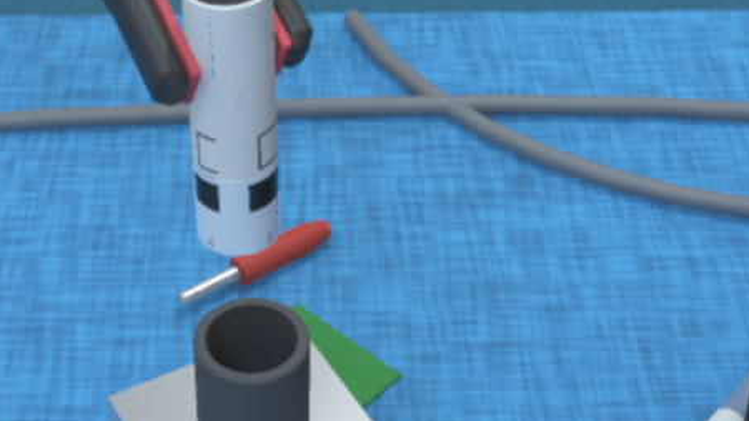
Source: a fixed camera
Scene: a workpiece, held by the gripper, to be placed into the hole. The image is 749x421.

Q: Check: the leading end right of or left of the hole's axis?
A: Left

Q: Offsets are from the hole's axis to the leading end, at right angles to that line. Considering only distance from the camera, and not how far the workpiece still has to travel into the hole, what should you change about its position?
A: Move it farther from the camera
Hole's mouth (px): [251, 338]
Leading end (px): [239, 229]
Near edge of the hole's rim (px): [252, 373]
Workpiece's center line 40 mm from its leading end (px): [229, 36]
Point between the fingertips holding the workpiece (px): [238, 75]
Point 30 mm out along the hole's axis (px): [248, 214]
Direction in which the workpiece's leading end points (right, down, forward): [0.04, 0.85, 0.52]

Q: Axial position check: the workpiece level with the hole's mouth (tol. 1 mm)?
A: No
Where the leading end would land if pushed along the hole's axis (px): [242, 348]
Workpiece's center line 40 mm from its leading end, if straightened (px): [233, 41]
